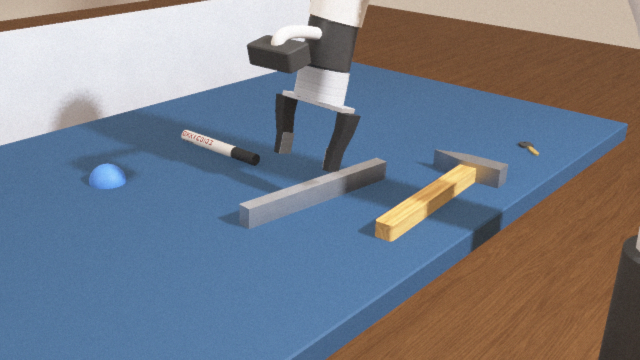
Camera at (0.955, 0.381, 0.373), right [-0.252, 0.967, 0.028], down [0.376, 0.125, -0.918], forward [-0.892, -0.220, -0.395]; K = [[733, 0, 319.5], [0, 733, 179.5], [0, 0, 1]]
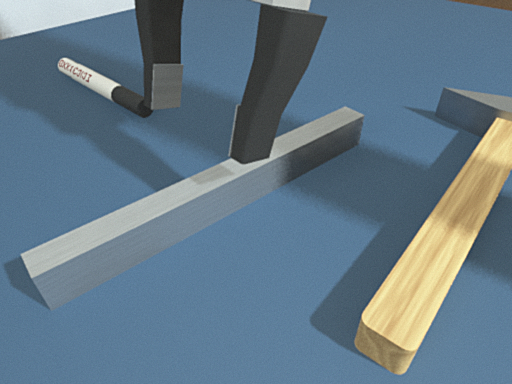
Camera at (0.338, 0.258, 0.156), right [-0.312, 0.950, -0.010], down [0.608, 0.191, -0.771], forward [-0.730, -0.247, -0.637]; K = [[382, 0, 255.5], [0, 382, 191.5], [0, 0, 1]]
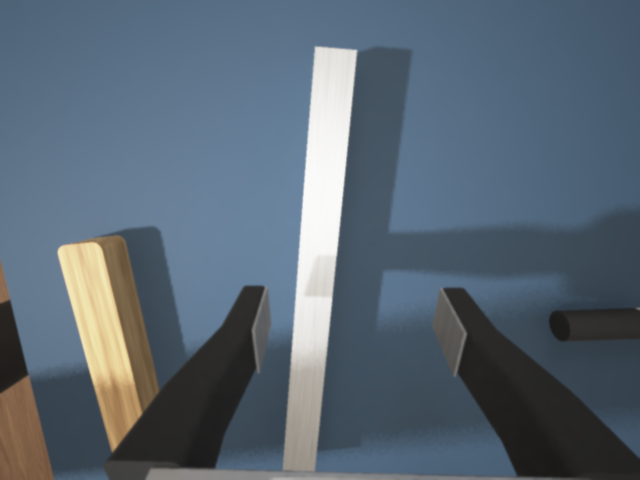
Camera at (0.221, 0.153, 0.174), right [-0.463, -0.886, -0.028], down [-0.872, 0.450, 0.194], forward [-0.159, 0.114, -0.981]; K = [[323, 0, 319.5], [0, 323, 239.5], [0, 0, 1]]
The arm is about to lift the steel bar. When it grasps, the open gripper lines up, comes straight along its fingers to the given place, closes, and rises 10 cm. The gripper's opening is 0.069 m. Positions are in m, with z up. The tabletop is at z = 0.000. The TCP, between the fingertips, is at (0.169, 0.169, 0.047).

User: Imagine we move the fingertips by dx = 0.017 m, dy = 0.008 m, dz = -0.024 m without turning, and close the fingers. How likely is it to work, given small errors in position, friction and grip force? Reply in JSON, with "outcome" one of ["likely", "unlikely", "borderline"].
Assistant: {"outcome": "borderline"}

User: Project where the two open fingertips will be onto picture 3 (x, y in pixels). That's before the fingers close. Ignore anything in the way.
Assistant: (247, 264) and (389, 266)
